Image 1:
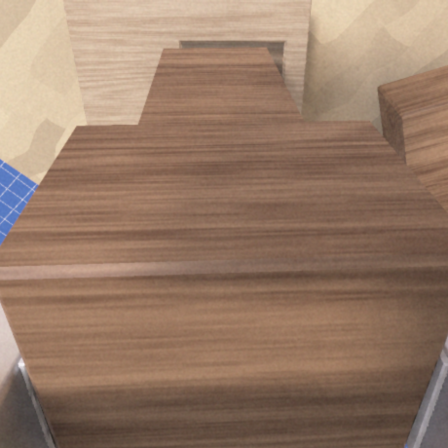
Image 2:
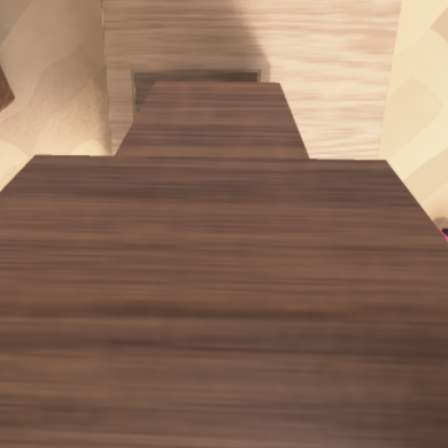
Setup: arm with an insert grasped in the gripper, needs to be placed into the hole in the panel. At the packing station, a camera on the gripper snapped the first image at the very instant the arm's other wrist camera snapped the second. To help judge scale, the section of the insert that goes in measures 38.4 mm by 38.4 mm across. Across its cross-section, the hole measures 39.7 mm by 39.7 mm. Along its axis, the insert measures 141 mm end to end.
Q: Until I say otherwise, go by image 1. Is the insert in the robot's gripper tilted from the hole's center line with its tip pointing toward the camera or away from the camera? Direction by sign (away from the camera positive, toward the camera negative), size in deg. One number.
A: 1
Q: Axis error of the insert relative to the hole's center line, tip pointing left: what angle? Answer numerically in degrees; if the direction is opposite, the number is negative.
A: 3
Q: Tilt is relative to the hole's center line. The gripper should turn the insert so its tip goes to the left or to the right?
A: So the tip goes to the right.
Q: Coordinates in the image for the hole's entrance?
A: (232, 94)
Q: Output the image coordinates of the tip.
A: (216, 97)
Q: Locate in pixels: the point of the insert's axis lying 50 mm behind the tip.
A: (219, 149)
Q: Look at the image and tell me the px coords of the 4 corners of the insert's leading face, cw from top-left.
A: (167, 50), (262, 49), (259, 139), (174, 141)
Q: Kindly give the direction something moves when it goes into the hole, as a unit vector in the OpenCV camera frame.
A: [0.00, -0.58, 0.81]
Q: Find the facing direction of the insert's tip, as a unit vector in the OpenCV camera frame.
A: [-0.05, -0.57, 0.82]
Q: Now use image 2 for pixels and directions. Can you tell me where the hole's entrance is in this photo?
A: (195, 134)
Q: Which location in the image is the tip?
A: (216, 141)
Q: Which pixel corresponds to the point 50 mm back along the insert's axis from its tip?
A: (212, 199)
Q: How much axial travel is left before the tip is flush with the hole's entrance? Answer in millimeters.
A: 6.5 mm
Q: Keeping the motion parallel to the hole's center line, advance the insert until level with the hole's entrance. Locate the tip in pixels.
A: (215, 136)
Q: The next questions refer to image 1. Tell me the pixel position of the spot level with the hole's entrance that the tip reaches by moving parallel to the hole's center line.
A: (216, 92)
